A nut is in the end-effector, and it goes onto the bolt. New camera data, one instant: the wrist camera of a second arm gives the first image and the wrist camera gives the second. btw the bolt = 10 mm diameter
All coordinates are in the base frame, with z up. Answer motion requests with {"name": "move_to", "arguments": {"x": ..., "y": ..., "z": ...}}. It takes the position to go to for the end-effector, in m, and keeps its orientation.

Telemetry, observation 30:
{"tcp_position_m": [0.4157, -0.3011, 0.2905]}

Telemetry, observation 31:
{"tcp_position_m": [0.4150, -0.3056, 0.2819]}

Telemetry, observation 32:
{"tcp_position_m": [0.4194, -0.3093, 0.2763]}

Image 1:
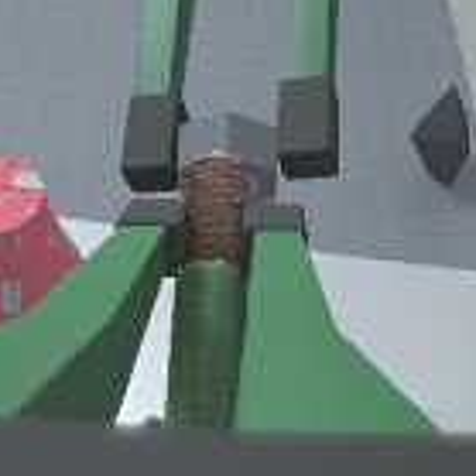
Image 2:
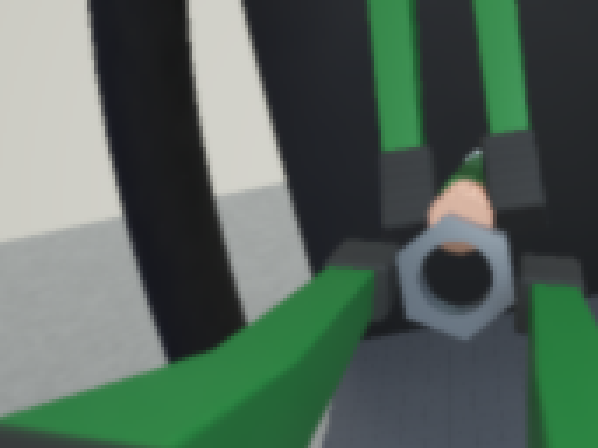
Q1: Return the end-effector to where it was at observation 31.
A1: {"name": "move_to", "arguments": {"x": 0.4150, "y": -0.3056, "z": 0.2819}}
